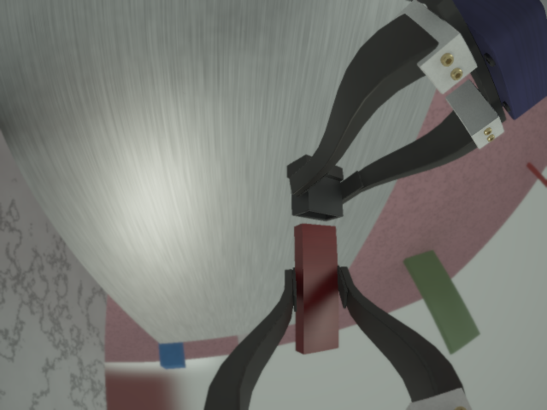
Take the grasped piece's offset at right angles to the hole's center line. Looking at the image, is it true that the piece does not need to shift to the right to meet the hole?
No
